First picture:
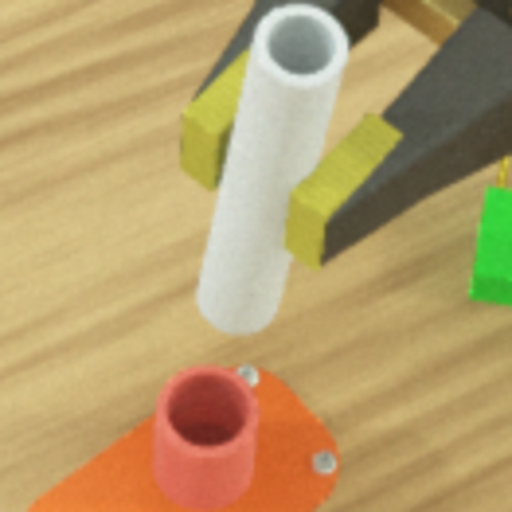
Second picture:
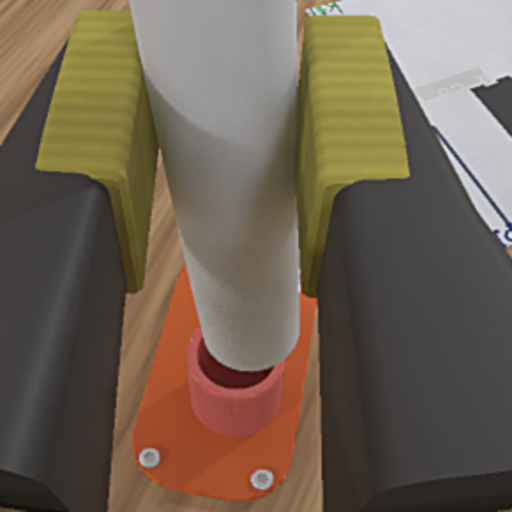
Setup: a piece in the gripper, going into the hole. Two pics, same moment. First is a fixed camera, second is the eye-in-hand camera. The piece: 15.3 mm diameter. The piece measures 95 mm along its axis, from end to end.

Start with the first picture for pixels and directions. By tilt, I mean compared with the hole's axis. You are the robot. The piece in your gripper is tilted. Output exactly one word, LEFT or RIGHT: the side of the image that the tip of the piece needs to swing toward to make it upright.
RIGHT
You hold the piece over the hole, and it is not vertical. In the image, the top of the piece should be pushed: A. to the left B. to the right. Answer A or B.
A
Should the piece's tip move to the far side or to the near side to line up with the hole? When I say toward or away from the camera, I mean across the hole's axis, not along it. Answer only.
near side
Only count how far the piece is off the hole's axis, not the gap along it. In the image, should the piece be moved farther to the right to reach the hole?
No
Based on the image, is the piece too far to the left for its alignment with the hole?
No
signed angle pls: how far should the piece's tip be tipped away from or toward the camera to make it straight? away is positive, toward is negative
-2.6°
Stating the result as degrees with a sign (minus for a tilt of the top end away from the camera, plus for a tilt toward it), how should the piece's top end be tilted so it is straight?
-2.6°
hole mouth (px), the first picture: (207, 409)
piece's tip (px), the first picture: (238, 297)
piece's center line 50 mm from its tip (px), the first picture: (268, 174)
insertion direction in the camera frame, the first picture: [-0.07, 0.54, 0.84]
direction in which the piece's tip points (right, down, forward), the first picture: [-0.14, 0.49, 0.86]
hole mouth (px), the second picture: (236, 353)
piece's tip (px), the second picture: (251, 328)
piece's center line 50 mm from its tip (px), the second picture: (226, 114)
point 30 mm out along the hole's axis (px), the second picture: (239, 279)
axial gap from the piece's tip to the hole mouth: 3.03 cm
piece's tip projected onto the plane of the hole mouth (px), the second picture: (246, 395)
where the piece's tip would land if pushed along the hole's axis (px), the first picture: (231, 371)
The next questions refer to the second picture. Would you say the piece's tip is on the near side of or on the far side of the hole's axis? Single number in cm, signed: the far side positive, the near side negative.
-0.92
